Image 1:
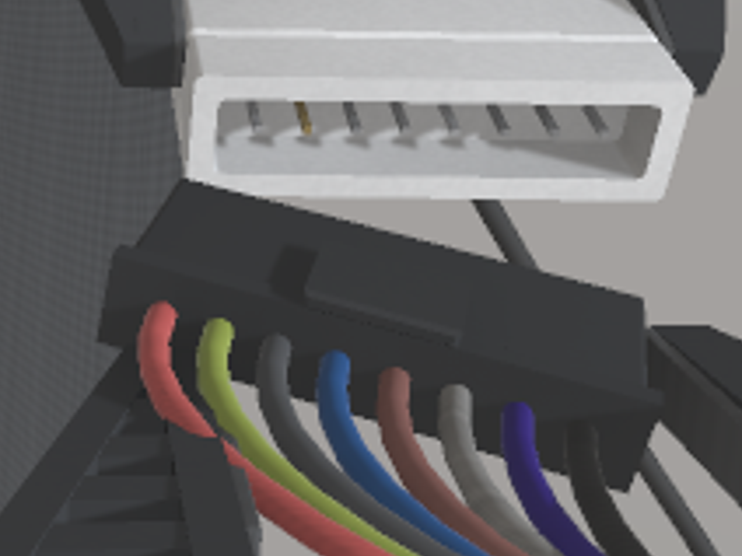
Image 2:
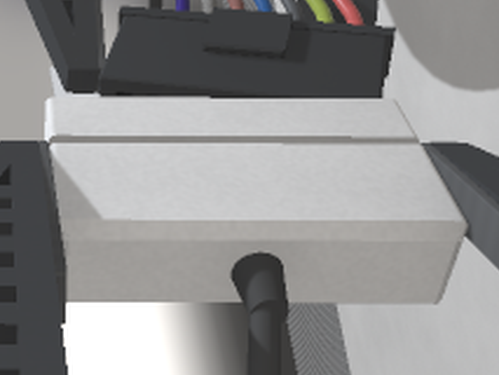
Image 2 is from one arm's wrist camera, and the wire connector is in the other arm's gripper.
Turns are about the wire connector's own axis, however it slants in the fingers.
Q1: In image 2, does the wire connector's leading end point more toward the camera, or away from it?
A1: toward
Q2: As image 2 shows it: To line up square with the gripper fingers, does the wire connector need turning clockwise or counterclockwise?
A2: clockwise
